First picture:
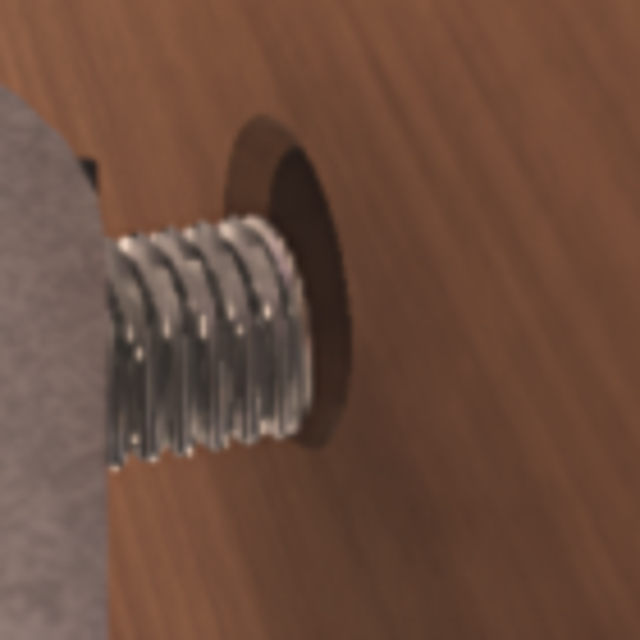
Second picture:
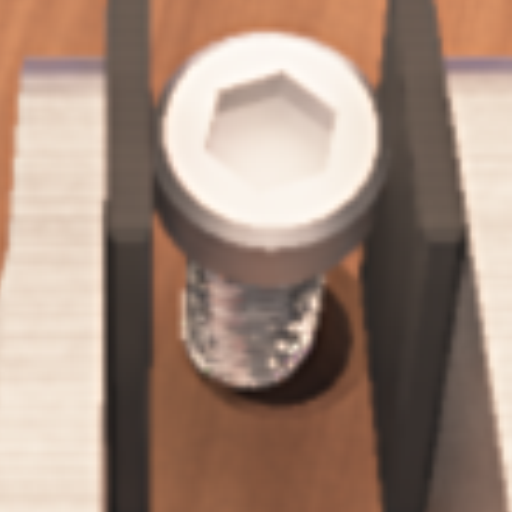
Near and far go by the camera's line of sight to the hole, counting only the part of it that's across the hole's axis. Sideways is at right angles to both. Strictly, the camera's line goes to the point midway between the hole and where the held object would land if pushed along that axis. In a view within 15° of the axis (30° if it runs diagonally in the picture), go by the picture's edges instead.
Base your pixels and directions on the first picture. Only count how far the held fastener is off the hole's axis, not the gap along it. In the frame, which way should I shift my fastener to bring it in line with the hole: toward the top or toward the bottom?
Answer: top
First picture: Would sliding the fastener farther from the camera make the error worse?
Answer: Yes
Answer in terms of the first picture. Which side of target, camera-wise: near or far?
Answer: Far.
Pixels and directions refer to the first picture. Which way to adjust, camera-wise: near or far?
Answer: Near.
